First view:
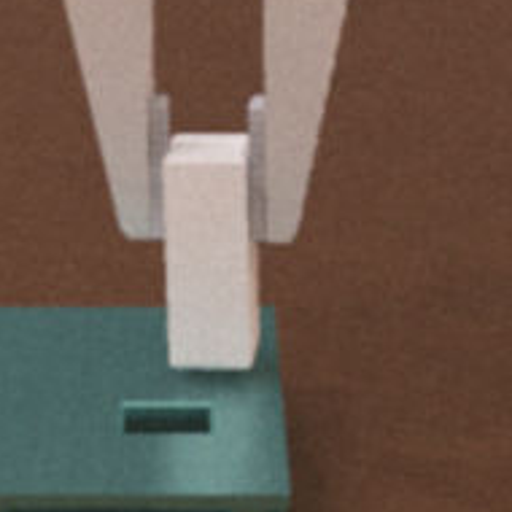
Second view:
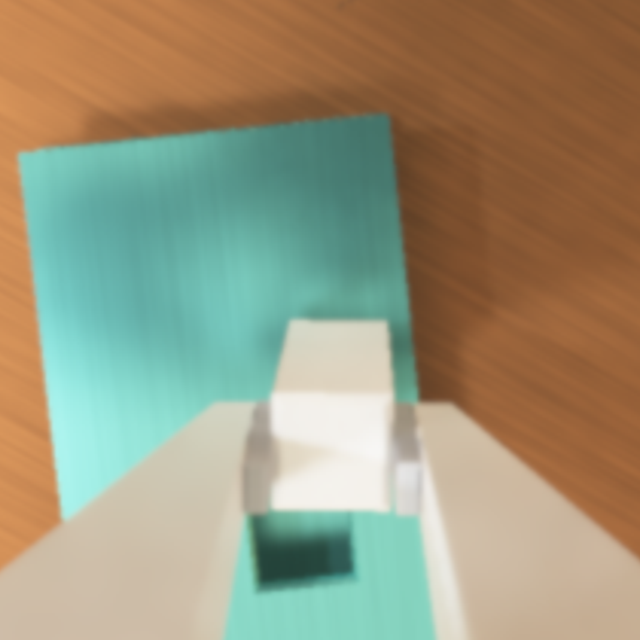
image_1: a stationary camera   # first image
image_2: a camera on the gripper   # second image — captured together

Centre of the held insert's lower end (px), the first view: (214, 356)
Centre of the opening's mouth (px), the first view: (166, 417)
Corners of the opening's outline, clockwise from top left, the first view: (124, 403), (209, 403), (210, 432), (122, 432)
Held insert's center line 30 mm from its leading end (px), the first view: (209, 156)
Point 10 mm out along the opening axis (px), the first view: (165, 348)
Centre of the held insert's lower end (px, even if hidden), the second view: (338, 366)
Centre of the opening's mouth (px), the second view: (301, 537)
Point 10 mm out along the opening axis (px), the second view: (298, 567)
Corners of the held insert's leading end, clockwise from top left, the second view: (297, 325), (379, 326), (378, 406), (297, 405)
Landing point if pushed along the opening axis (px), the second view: (338, 363)
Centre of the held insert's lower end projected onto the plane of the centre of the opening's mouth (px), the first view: (214, 368)

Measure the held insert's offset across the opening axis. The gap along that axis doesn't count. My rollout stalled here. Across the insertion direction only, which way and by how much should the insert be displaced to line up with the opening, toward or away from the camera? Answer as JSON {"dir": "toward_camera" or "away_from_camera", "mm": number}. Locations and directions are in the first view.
{"dir": "toward_camera", "mm": 20.7}

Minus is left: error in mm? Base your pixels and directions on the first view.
6.8 mm

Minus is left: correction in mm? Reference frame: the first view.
-6.8 mm

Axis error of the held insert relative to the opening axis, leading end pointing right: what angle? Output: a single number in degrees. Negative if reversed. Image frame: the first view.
1

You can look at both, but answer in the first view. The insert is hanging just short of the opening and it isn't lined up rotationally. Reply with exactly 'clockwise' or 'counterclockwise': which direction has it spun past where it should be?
clockwise

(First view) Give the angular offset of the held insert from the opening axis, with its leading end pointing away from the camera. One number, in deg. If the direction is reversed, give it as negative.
3

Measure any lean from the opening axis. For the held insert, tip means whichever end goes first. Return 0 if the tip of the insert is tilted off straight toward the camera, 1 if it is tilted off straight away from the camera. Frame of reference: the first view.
1

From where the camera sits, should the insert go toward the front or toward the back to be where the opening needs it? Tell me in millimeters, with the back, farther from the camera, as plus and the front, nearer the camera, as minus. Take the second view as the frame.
+21.6 mm

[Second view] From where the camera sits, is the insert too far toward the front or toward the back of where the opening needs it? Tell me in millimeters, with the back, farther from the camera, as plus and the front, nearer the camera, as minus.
-21.6 mm
